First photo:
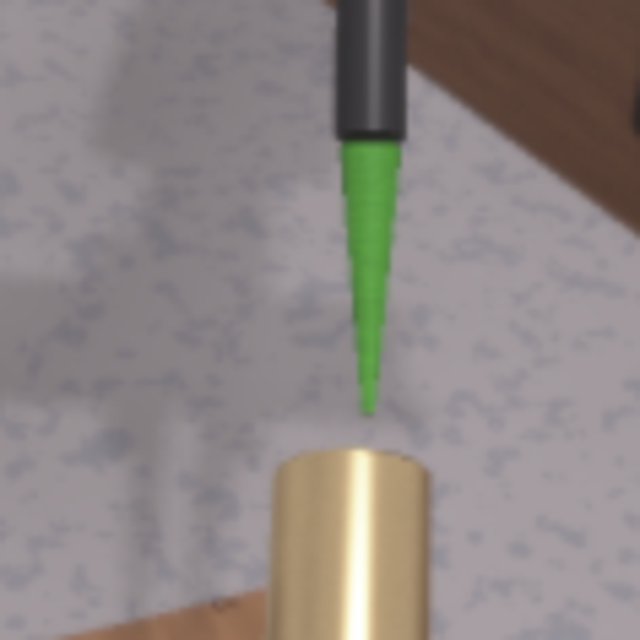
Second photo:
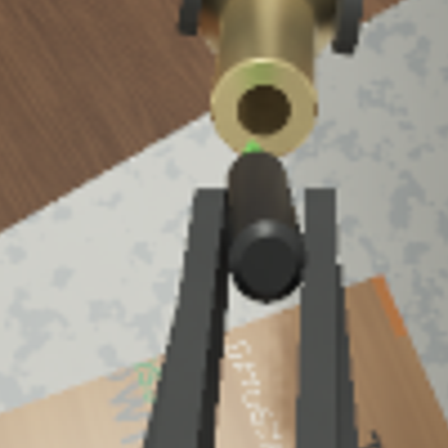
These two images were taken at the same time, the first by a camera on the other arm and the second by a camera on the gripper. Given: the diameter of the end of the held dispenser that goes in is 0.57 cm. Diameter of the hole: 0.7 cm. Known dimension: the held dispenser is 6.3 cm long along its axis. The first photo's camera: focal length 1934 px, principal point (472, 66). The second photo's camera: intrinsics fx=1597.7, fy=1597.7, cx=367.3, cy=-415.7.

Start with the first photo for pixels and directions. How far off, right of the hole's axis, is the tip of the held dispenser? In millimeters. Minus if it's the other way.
1.2

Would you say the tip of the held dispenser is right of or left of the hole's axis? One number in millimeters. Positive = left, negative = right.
-1.2

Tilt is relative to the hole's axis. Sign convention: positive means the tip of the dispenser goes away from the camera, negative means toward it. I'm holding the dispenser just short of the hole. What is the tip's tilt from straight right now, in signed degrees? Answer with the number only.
18

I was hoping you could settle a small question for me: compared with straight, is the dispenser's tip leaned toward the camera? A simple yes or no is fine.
No

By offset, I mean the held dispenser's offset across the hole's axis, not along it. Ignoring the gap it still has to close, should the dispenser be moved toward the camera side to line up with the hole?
Yes

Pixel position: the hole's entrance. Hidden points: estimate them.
(352, 472)

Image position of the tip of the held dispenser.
(368, 413)

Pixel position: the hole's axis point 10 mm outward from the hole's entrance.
(355, 362)

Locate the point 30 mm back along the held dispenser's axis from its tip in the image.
(371, 81)

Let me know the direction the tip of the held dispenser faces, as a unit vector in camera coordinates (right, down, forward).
[0.00, 0.98, -0.21]

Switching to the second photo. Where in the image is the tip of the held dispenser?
(251, 145)

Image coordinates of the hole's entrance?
(263, 110)

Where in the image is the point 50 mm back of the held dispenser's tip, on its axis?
(263, 232)

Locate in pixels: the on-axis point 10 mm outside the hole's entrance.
(262, 147)

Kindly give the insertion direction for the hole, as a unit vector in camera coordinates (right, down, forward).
[-0.05, -0.13, 0.99]

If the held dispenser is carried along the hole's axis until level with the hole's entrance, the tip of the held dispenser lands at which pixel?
(252, 123)

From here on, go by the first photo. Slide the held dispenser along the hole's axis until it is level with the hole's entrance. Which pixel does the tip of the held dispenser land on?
(366, 479)
